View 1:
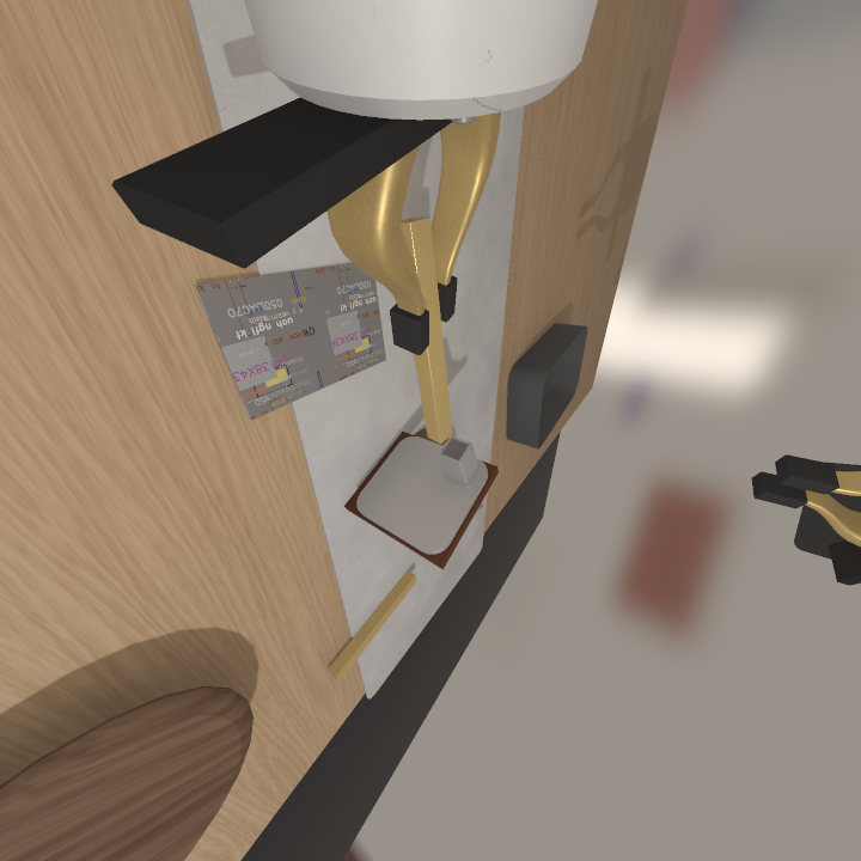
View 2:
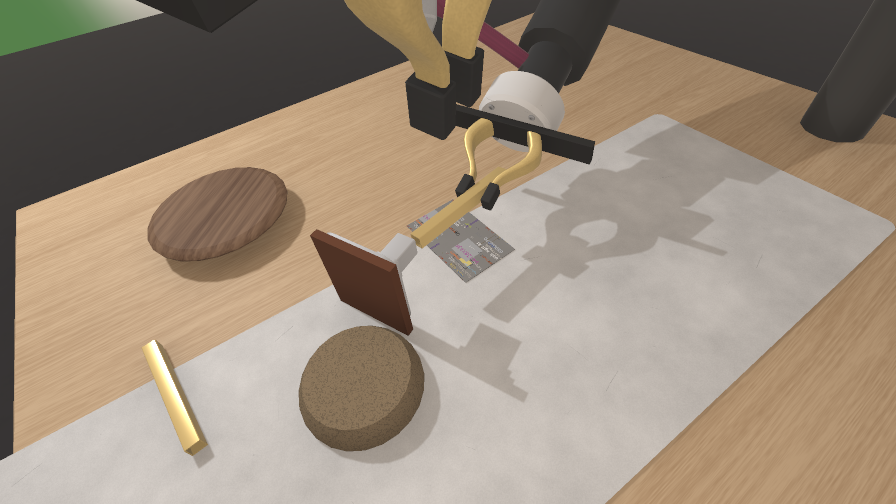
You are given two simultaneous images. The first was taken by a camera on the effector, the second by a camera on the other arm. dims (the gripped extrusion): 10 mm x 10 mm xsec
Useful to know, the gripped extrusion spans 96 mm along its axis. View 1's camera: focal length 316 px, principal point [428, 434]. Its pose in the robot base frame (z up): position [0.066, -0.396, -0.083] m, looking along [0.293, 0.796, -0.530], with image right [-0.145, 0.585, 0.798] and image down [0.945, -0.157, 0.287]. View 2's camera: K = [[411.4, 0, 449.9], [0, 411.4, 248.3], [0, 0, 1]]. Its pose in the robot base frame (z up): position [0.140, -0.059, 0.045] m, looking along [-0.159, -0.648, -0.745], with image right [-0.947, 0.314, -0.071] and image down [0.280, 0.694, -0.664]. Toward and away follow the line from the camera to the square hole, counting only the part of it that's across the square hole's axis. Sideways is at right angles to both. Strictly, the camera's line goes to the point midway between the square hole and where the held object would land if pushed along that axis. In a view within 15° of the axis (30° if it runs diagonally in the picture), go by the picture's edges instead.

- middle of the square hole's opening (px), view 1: [455, 449]
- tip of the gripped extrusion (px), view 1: [440, 435]
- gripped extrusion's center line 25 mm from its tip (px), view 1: [434, 395]
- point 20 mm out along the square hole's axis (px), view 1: [446, 425]
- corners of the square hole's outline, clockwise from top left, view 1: [451, 438], [469, 444], [458, 460], [441, 453]
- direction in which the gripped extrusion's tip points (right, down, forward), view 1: [0.13, 0.76, 0.63]
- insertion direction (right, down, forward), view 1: [0.27, 0.61, 0.74]
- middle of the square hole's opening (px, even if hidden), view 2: [407, 243]
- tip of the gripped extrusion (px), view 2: [416, 241]
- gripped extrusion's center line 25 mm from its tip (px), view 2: [441, 221]
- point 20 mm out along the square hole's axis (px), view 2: [423, 224]
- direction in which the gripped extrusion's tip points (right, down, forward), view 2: [-0.69, 0.58, -0.43]
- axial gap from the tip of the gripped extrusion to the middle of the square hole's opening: 9.3 mm
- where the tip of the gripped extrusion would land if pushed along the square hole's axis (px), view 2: [408, 249]
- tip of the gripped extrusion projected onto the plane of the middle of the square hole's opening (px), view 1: [444, 445]
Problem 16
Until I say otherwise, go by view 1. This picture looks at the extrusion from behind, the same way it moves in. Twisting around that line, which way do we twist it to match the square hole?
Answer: Counterclockwise.
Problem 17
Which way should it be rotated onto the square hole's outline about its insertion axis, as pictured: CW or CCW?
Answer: CCW
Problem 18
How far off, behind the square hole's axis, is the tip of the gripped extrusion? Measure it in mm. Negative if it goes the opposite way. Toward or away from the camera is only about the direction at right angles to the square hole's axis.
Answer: +5.0
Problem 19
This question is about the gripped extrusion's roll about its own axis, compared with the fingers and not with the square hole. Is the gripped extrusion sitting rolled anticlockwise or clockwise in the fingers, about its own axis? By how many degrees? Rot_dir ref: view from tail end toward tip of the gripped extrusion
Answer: 11° clockwise
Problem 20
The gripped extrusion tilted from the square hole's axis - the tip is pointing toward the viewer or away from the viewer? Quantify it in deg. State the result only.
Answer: 8° toward
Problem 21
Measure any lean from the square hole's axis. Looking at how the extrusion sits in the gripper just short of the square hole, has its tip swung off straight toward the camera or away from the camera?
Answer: Its tip has swung 8° toward the camera.
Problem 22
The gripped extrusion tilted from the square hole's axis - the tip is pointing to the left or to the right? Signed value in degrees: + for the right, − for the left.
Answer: -10
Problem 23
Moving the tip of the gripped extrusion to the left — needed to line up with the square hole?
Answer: no
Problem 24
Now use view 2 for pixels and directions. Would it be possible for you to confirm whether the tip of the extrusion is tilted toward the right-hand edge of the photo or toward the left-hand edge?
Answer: It is tilted toward the left-hand edge.
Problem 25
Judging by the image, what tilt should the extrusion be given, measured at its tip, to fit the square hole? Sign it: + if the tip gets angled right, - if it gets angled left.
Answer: 11°
